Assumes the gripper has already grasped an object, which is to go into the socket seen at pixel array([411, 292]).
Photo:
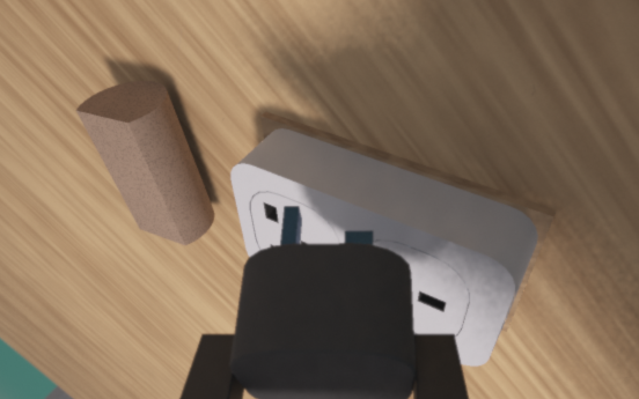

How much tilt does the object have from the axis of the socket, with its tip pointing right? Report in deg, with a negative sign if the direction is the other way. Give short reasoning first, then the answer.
Tip at (332, 233)
30 mm back along its center line: (328, 333)
If it were straight, that would be at (271, 309)
The difference has a component of 59.4 px right
At about 3.98 px/mm, that's 59.4 / 3.98 = 14.9 mm
Its back end leans asin(14.9 / 30) = 30° that way, so its tip points left
Final answer: -30
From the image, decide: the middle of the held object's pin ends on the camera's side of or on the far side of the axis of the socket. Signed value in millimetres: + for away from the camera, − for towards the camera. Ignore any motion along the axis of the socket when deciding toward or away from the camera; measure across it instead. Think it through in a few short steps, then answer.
Tip at (332, 233), socket at (411, 292)
Gap along the axis ≈ 17.9 mm
Pushed straight in, it lands at (362, 196)
Its miss has a component of 52.0 px towards the camera
Scale that way ≈ 1.94 px/mm
Offset = 52.0 / 1.94 = 26.8 mm
Final answer: -26.8
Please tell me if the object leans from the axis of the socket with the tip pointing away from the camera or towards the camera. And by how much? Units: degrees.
towards, 1°
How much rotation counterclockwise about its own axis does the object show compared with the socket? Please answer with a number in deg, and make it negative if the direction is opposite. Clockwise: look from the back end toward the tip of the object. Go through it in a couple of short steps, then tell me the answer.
Across its tip, its midline runs from (292, 234) to (373, 233)
Matched to the socket, that would run from (292, 234) to (373, 233)
So it's rolled about 0°
Final answer: 0
